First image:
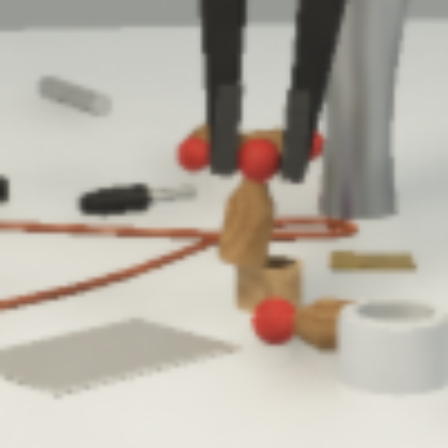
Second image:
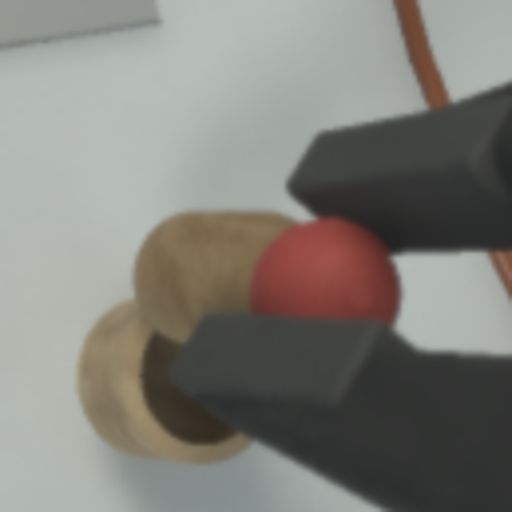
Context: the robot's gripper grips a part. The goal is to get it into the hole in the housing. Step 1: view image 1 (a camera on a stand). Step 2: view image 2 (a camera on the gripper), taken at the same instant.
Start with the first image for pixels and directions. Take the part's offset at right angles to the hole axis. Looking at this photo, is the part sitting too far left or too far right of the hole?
It's sitting too far left.
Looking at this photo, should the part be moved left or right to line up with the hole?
It should be moved right.
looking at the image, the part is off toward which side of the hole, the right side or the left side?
the left side
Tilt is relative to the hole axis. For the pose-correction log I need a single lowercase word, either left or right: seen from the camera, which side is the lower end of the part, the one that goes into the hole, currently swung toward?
left
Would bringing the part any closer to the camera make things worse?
Yes
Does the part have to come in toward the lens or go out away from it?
out
